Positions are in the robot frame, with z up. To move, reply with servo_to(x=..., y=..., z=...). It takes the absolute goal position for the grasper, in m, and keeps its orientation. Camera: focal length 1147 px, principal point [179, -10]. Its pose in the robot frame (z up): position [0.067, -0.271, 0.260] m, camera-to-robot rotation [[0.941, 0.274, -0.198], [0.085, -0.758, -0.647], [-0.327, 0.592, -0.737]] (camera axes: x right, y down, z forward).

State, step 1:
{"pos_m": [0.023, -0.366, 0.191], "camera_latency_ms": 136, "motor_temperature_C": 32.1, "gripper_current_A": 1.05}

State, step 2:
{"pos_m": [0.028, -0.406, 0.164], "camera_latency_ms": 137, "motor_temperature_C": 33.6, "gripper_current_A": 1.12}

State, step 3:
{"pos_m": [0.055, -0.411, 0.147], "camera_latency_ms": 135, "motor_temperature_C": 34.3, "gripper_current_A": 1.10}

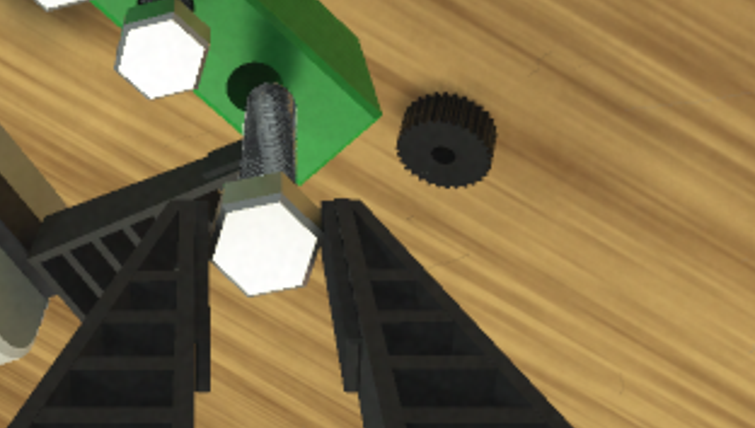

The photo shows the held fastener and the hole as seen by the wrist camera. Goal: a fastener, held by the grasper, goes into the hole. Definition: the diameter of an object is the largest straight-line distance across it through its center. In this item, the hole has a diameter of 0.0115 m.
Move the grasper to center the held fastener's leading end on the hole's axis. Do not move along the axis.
servo_to(x=0.052, y=-0.410, z=0.148)
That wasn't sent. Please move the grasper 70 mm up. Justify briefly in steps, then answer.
Now at [0.055, -0.411, 0.147]
Move by [0.000, 0.000, 0.070]
x: 0.055 + 0.000 = 0.055
y: -0.411 + 0.000 = -0.411
z: 0.147 + 0.070 = 0.217
Answer: servo_to(x=0.055, y=-0.411, z=0.217)
